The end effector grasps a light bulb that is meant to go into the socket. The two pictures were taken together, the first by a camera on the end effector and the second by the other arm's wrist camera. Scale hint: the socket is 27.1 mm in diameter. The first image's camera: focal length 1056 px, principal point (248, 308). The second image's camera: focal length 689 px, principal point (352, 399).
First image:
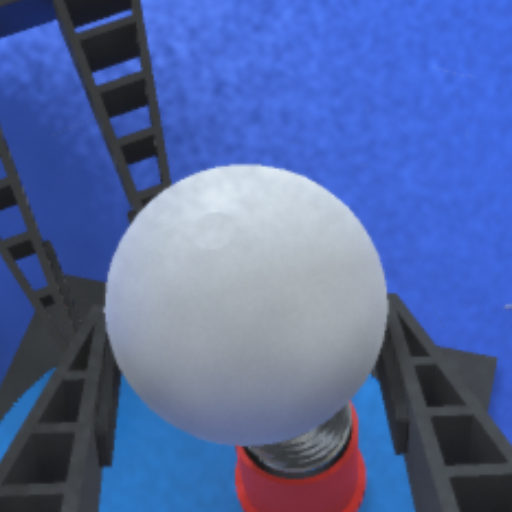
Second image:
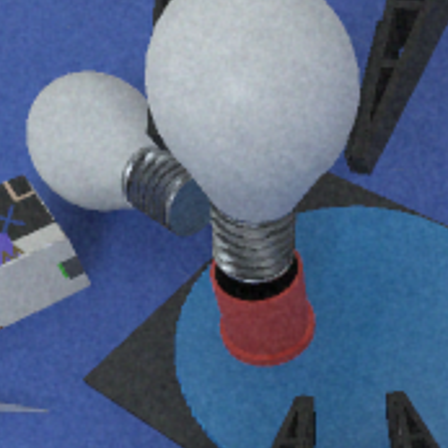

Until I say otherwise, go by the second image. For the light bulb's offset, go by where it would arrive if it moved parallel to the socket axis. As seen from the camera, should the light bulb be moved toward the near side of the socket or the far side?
near
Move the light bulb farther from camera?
No
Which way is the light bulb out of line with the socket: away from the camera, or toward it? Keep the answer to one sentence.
It is out of line away from the camera.
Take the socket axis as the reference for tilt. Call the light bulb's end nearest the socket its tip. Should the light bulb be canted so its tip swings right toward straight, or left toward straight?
Right
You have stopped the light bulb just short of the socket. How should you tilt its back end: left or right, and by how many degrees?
Left, 8.5°
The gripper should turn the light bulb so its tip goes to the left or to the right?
So the tip goes to the right.
